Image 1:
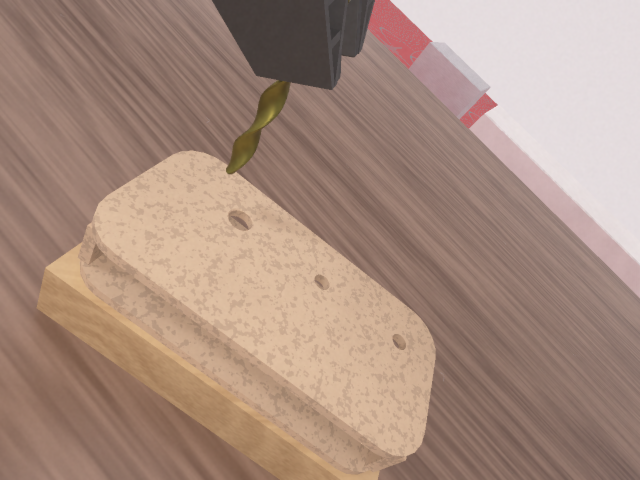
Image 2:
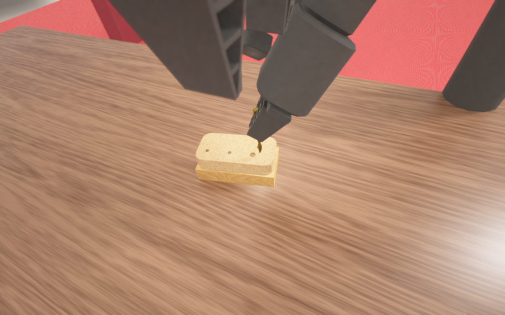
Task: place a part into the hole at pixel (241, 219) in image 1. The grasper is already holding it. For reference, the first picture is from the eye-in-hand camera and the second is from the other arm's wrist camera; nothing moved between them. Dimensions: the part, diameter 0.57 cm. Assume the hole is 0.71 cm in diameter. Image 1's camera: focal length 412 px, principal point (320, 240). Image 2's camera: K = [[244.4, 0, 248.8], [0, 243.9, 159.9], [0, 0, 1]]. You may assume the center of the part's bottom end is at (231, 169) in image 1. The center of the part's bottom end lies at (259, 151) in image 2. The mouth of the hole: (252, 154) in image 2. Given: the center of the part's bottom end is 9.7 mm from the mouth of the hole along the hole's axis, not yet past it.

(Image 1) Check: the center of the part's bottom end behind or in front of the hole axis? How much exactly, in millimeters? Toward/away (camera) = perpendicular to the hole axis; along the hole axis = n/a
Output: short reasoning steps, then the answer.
Image 1: lower end at (231, 169), hole at (241, 219)
Image 2: lower end at (259, 151), hole at (252, 154)
Let g be the gap along the axis, d the offset away from image 1's camera, and s the offset to the right in image 1
s ≈ -9.1 mm
In image 1 it looks 9.6 mm out along the axis: 0.73 g + 0.68 d + 0.04 s = 9.6
In image 2 it looks 3.0 mm out along the axis: 0.68 g - 0.73 d + 0.07 s = 3.0
Solving: g = 9.8 mm, d = 4.1 mm
Answer: Behind, 4.1 mm
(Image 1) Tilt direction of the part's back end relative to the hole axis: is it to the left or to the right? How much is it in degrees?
Right, 1°
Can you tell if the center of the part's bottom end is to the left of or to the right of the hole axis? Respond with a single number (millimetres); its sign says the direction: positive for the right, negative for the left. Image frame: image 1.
-9.1
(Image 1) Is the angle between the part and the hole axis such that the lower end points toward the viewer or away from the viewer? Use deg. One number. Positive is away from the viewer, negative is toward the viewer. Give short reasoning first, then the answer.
Lower end at (231, 169)
20 mm back along its center line: (268, 107)
If it were straight, that would be at (265, 109)
The difference has a component of 3.4 px away from the viewer
At about 2.1 px/mm, that's 3.4 / 2.1 = 1.6 mm
Its back end leans asin(1.6 / 20) = 5° that way, so its lower end points toward the viewer
Answer: -5
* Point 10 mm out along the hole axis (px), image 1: (257, 196)
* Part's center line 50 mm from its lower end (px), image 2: (256, 119)
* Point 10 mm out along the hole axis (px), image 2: (251, 148)
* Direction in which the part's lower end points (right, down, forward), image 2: [0.09, 0.59, 0.80]
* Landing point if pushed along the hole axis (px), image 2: (260, 156)
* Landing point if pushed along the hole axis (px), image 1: (217, 193)
